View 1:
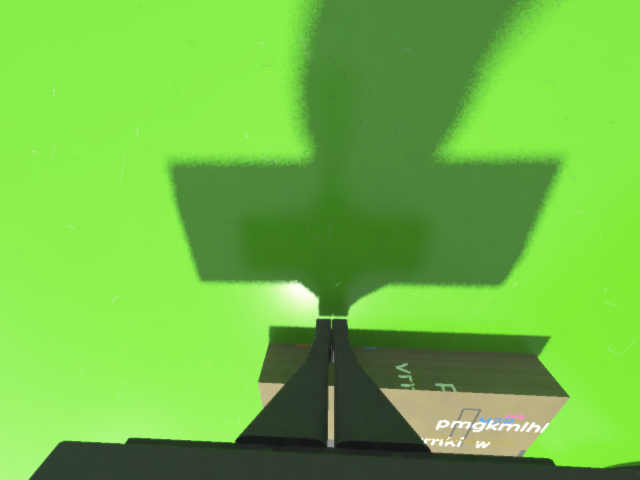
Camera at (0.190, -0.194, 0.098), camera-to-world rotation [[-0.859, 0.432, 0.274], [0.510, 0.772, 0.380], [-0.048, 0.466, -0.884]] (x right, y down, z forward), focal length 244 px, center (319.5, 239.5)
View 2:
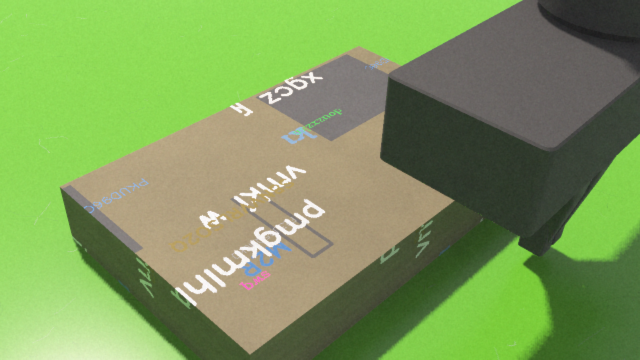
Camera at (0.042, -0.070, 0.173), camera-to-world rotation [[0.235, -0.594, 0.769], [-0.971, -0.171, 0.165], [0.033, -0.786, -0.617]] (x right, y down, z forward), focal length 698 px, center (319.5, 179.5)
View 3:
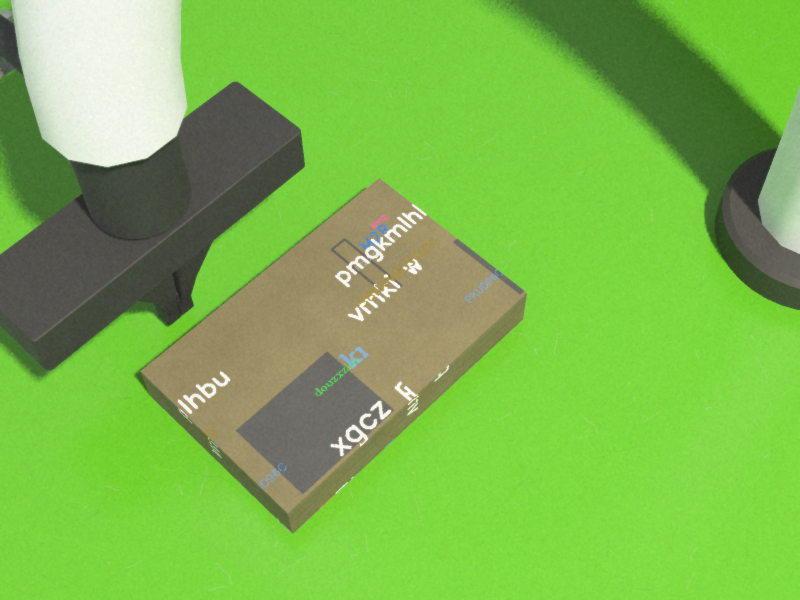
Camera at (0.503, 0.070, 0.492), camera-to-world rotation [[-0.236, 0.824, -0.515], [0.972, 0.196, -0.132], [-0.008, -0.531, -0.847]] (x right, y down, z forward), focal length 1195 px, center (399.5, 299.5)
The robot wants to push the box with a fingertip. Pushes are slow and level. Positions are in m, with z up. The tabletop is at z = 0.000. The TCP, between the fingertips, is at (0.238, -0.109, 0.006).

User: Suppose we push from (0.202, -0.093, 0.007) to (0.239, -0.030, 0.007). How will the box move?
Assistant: It slides along with almost no turn.
